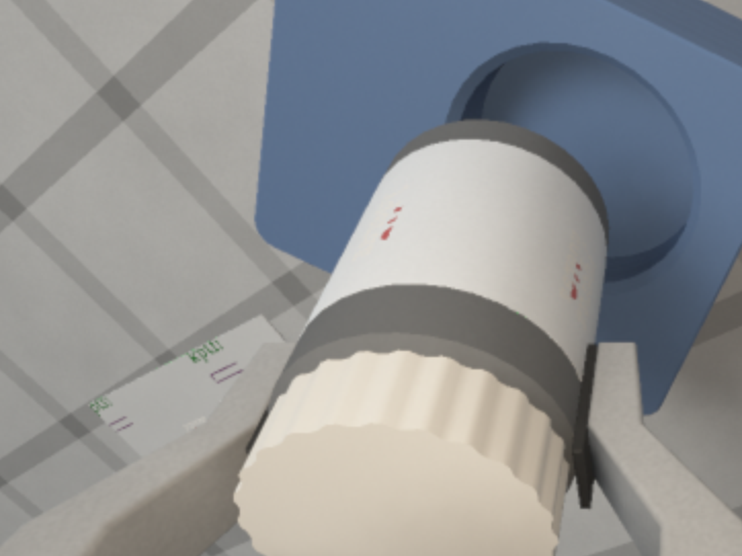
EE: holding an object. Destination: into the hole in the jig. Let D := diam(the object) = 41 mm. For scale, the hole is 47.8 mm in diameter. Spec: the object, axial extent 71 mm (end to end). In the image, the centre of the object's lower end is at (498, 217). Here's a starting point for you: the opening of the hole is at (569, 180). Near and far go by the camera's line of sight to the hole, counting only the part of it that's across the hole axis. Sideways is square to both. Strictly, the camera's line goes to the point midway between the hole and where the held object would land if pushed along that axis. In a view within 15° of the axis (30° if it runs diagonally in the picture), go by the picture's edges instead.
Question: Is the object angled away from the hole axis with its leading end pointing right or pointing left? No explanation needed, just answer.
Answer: left

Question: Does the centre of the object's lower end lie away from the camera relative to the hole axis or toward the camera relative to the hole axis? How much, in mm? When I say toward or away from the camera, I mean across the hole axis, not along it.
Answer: away, 8 mm

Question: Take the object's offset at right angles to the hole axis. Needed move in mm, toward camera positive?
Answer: 8 mm

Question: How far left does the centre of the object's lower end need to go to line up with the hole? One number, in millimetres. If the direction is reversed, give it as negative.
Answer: -5
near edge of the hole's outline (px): (645, 93)
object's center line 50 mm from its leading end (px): (437, 412)
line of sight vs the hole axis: 31 degrees

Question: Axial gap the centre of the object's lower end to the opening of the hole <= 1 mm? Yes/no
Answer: no
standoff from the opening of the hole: 13 mm
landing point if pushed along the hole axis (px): (525, 187)
